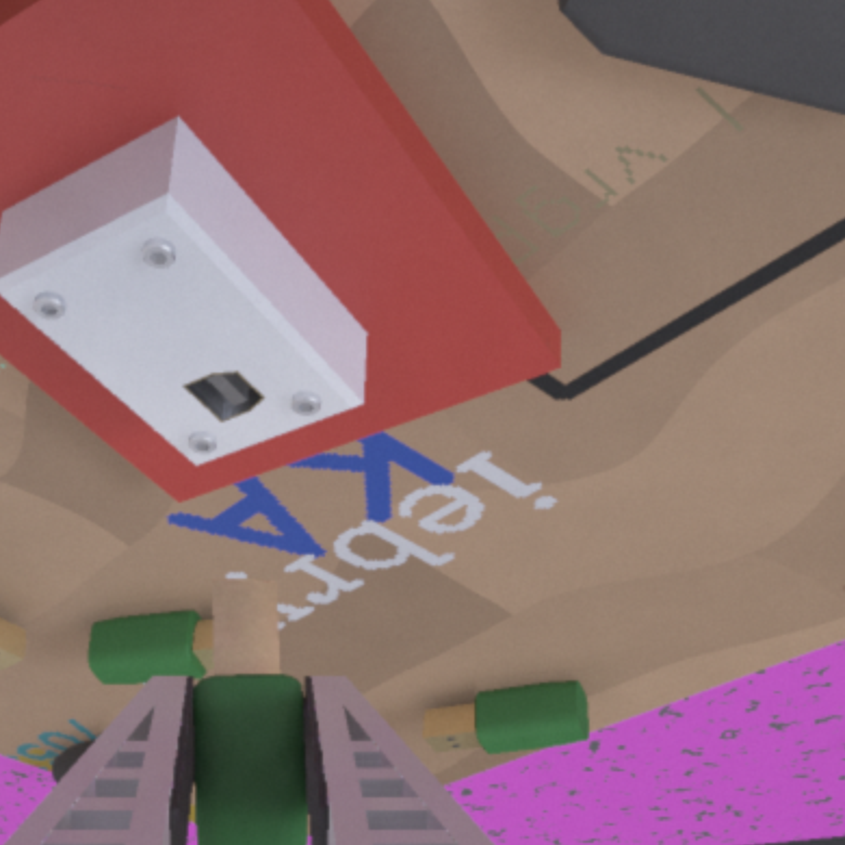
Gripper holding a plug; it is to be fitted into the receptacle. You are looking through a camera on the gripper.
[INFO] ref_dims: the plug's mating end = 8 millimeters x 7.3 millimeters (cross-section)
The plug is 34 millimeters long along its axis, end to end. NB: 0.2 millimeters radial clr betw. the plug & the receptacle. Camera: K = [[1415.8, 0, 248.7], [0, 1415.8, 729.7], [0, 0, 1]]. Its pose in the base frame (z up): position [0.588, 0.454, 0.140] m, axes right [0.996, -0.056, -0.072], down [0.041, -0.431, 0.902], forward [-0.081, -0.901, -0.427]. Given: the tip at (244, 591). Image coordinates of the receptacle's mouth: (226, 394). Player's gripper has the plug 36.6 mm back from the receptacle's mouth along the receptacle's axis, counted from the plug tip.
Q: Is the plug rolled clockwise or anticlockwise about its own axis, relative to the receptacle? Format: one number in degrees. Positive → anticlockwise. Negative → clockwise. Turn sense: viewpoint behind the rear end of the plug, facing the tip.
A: -35.3

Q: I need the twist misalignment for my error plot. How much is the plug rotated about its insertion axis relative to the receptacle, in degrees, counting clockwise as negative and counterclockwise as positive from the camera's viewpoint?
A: -35.3°

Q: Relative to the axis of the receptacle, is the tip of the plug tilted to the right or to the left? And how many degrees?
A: 6.2° left

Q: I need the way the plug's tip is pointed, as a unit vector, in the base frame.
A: [-0.09, 0.14, -0.99]

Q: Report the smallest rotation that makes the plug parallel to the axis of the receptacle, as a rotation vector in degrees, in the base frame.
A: [-8, -5, 0]

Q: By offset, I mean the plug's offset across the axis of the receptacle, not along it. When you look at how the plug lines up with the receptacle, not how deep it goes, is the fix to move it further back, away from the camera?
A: Yes

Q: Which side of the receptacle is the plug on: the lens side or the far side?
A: the lens side

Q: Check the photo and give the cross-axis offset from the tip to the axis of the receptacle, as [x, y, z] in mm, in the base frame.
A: [-5.7, -10.4, 0.0]

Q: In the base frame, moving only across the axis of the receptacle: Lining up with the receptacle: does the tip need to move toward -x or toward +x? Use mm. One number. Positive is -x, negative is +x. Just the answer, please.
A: 5.7

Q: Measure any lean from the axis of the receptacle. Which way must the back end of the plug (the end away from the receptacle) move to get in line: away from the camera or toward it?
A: Toward it

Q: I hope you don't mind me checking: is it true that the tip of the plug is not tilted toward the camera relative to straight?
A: No

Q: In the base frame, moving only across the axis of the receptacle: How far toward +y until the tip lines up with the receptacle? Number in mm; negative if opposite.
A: -10.4
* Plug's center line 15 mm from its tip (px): (248, 715)
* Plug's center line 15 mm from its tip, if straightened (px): (234, 708)
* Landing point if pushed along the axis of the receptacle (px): (265, 342)
